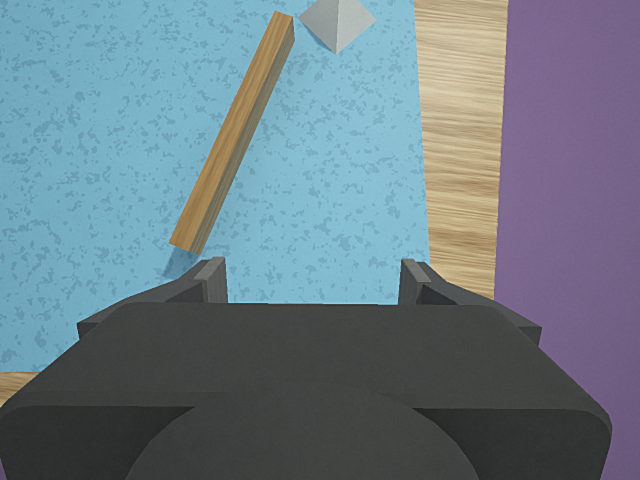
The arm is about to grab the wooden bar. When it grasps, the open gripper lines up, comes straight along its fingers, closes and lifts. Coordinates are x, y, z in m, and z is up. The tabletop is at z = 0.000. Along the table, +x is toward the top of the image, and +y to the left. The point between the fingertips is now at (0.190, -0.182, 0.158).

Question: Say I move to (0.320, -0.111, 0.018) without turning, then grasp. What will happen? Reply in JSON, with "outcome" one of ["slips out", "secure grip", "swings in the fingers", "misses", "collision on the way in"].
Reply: {"outcome": "secure grip"}
